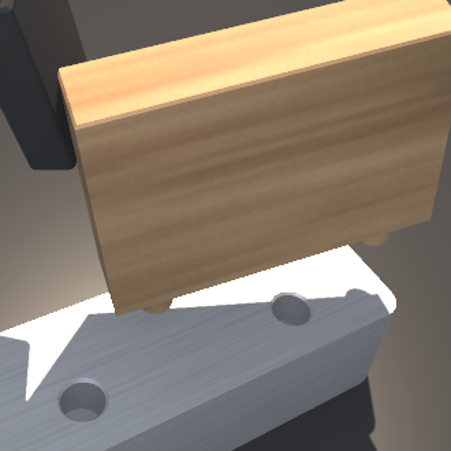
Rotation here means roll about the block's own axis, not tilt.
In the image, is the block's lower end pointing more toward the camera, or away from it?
Away
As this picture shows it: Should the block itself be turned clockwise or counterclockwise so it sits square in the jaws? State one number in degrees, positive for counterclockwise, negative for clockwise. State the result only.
-21
